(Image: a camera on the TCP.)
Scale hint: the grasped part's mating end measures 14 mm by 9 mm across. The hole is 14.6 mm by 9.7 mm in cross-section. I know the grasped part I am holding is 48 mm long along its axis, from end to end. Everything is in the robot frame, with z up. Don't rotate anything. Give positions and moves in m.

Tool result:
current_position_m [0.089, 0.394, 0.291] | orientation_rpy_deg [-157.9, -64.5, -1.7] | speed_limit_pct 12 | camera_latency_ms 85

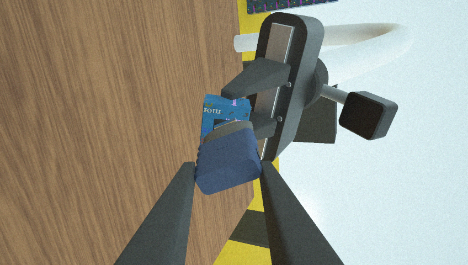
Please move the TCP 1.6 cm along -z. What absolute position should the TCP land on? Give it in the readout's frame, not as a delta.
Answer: [0.089, 0.394, 0.275]
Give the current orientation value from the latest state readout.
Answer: [-157.9, -64.5, -1.7]
